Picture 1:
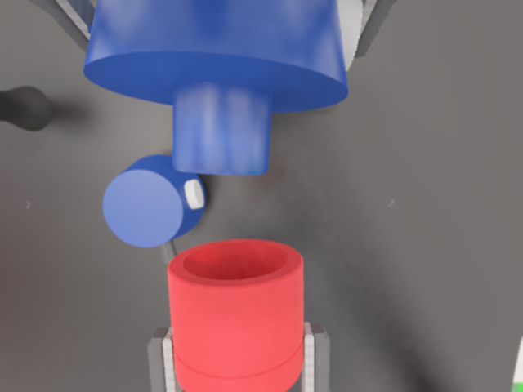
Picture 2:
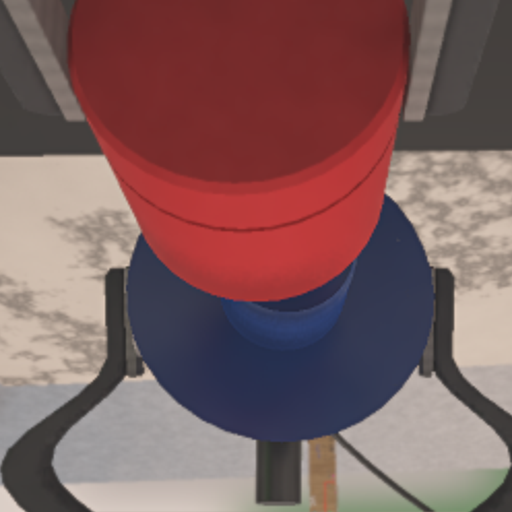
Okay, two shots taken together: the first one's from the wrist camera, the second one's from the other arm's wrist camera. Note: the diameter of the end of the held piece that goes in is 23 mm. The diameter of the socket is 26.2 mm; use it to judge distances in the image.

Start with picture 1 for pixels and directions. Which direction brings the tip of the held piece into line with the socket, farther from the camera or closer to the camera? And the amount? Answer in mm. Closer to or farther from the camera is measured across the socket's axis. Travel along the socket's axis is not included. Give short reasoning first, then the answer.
Picture 1: tip at (221, 171), socket at (236, 257)
Picture 2: tip at (286, 247), socket at (258, 184)
Let g be the gap along the axis, d the offset away from picture 1's camera, and s the offset to the right in picture 1
s ≈ -2.8 mm
In picture 1 it looks 21.0 mm out along the axis: 0.94 g + 0.34 d + 0.01 s = 21.0
In picture 2 it looks 10.0 mm out along the axis: 0.5 g - 0.84 d - 0.21 s = 10.0
Solving: g = 21.7 mm, d = 1.7 mm
Answer: closer, 1.7 mm

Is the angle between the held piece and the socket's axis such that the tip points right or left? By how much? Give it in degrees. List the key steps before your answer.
Tip at (221, 171)
30 mm back along its center line: (225, 41)
If it were straight, that would be at (215, 41)
The difference has a component of 9.9 px right
At about 4.37 px/mm, that's 9.9 / 4.37 = 2.3 mm
Its tail end leans asin(2.3 / 30) = 4° that way, so its tip points left
Answer: left, 4 deg

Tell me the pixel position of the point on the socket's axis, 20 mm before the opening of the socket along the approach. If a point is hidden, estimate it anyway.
(233, 178)

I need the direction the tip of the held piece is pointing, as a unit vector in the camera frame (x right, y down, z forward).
[-0.05, 0.99, 0.14]

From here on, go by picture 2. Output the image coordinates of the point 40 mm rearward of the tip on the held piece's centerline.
(278, 329)

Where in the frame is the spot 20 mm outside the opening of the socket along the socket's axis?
(267, 251)

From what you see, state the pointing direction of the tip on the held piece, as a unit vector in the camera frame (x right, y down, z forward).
[0.08, -0.18, -0.98]

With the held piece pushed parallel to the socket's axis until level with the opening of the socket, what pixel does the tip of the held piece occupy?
(281, 174)

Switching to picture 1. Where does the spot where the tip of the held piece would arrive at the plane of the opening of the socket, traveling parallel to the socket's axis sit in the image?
(225, 256)
